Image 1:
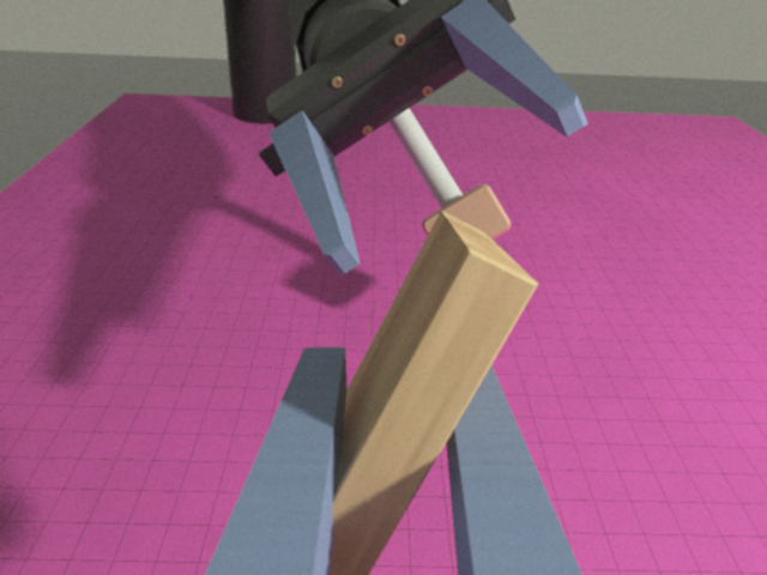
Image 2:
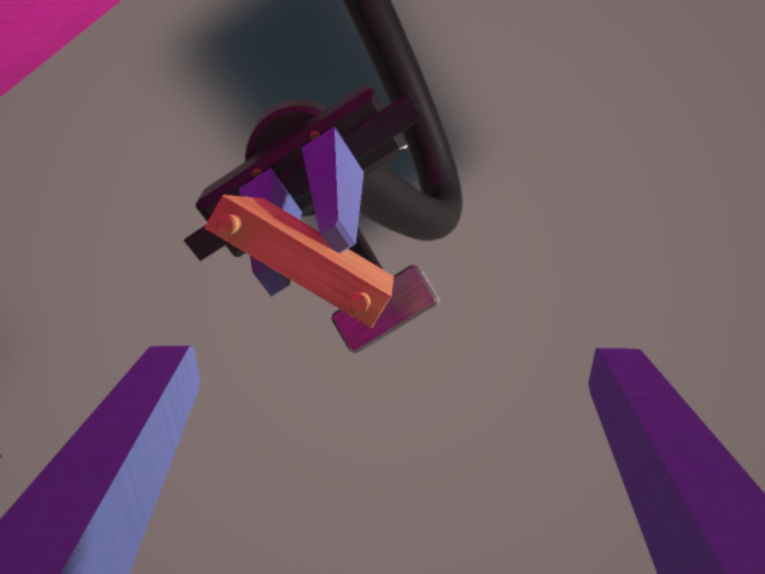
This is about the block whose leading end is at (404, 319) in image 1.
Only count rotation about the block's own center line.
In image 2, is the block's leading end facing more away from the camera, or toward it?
toward
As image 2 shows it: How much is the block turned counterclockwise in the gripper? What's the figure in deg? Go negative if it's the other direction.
27
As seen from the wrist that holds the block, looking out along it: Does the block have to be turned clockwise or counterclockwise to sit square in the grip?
counterclockwise
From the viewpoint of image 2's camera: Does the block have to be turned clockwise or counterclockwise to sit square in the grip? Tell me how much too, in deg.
clockwise, 27°
